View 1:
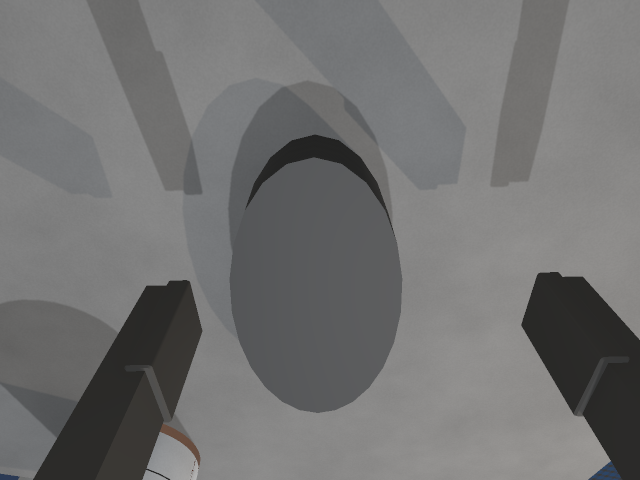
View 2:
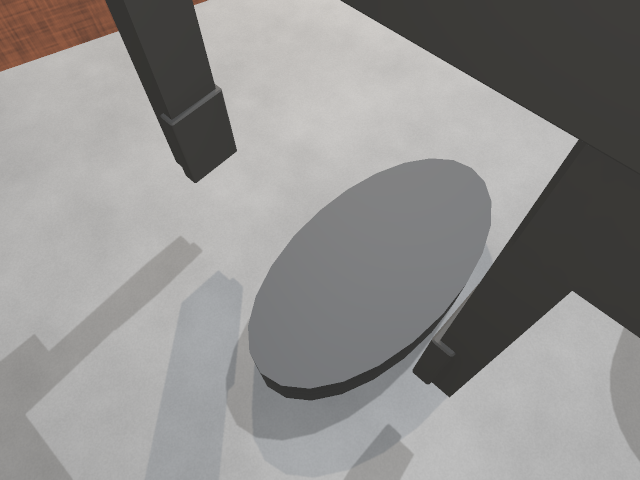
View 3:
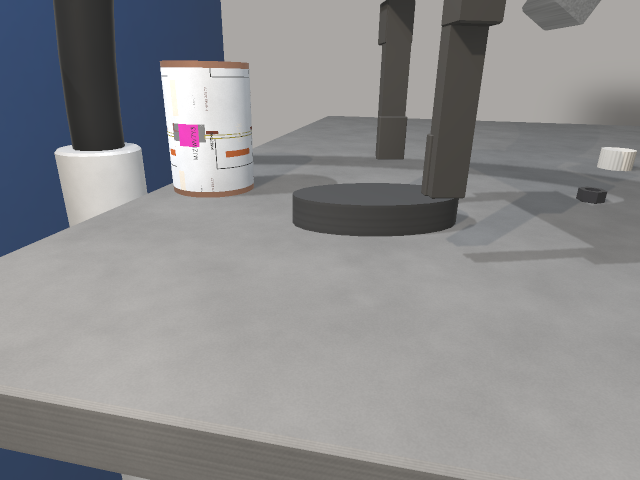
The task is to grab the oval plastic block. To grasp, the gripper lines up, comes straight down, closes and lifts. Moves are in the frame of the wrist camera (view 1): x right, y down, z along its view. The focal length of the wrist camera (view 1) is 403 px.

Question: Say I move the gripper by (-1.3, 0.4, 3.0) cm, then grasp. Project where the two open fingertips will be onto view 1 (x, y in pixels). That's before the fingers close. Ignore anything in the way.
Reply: (187, 304) and (455, 299)

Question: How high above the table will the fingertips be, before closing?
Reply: 1.6 cm

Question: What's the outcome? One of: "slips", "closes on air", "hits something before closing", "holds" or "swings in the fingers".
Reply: holds

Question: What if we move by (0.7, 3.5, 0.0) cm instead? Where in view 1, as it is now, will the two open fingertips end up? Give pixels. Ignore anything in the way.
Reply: (217, 417) and (549, 412)

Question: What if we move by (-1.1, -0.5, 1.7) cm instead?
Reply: (180, 286) and (472, 280)

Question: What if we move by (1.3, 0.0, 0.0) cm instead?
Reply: (238, 306) and (570, 299)

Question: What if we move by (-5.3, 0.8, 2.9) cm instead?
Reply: (83, 315) and (350, 310)
